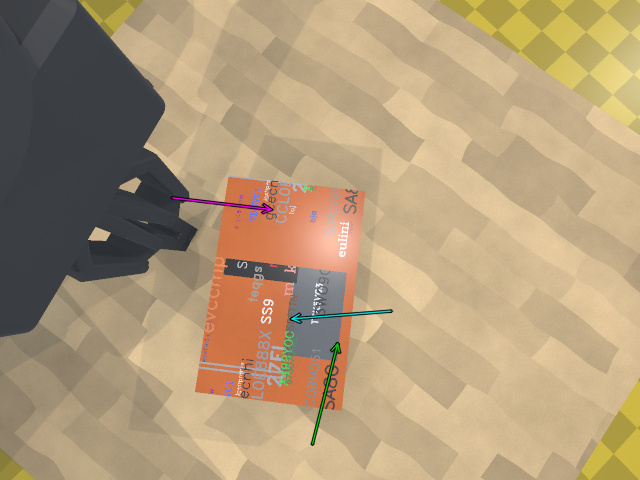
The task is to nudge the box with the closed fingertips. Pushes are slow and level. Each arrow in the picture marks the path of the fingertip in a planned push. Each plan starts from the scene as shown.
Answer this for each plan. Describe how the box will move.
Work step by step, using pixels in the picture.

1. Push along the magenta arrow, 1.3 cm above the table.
Center of mass: [286, 288]
Path: [172, 197] to [271, 209]
Looking along the push, its line passes 5.1 cm left of the center of mass.
Pushing on the left turns it clockwise.
Answer: It slides, and turns clockwise by about 20° (seen from above).

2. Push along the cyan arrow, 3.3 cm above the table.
Center of mass: [286, 288]
Path: [391, 311] to [291, 318]
Looking along the push, its line passes 1.8 cm left of the center of mass.
Pushing on the left turns it clockwise.
Answer: It slides, and turns clockwise by about 25° (seen from above).
